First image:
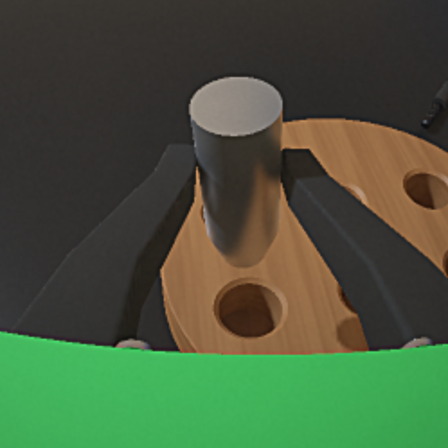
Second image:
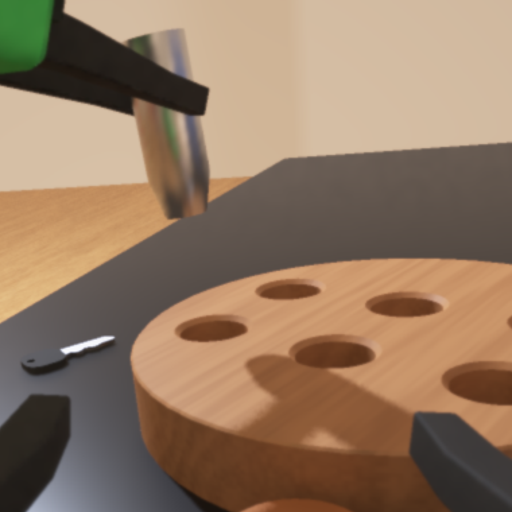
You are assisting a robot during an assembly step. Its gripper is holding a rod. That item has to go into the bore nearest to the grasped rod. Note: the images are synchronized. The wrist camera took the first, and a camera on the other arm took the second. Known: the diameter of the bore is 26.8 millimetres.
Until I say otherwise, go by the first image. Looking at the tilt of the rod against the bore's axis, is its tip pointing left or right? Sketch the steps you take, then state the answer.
Tip at [243, 248]
50 mm back along its center line: [238, 143]
If it were straight, that would be at [255, 139]
The difference has a component of 16.0 px left
At about 3.71 px/mm, that's 16.0 / 3.71 = 4.3 mm
Its back end leans asin(4.3 / 50) = 5° that way, so its tip points right
Final answer: Right

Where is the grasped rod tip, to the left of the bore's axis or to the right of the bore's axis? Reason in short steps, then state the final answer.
Tip at [243, 248], bore at [250, 307]
Gap along the axis ≈ 44.9 mm
Pushed straight in, it lands at [235, 311]
Its miss has a component of 14.3 px left
Scale that way ≈ 2.44 px/mm
Offset = 14.3 / 2.44 = 5.9 mm
Final answer: Left

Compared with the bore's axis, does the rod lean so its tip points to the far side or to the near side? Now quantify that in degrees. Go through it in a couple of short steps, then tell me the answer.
If it were straight, the rod would be seen about 36° from end-on
It's seen about 34° from end-on
Its back end leans 36 - 34 = 2° to the near side, so its tip points to the far side
Final answer: 2 deg to the far side

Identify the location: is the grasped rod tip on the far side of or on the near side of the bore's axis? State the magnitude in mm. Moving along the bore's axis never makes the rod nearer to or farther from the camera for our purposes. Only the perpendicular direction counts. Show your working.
The first image: tip at [243, 248], bore at [250, 307]
The second image: tip at [186, 214], bore at [213, 327]
Let g be the gap along the axis, d the offset away from the first image's camera, and s the offset to the right in the first image
s ≈ -5.9 mm
In the first image it looks 19.6 mm out along the axis: 0.5 g + 0.87 d + 0.02 s = 19.6
In the second image it looks 43.3 mm out along the axis: 0.94 g + 0.18 d - 0.28 s = 43.3
Solving: g = 44.9 mm, d = -3.1 mm
Final answer: 3.1 mm to the near side
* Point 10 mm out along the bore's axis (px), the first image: [253, 295]
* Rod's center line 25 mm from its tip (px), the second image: [173, 147]
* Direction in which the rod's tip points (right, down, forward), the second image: [0.20, 0.94, 0.27]
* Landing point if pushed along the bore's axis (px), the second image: [198, 326]

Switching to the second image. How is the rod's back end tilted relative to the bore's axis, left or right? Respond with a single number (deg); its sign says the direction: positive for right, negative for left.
-5

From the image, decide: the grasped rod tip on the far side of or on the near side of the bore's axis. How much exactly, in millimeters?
3.4 mm to the far side
